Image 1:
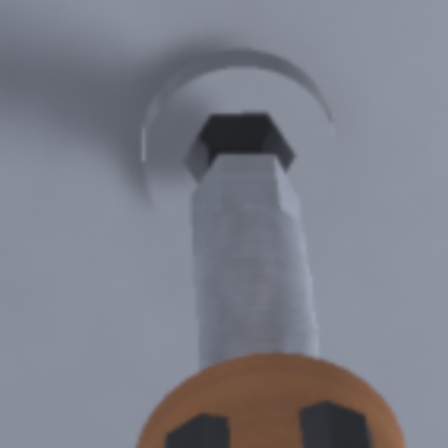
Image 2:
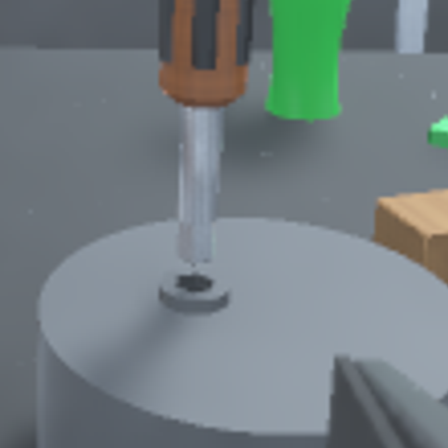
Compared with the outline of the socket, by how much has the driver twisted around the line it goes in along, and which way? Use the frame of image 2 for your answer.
Clockwise, 3°.
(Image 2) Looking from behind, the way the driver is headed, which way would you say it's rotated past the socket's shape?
Clockwise.
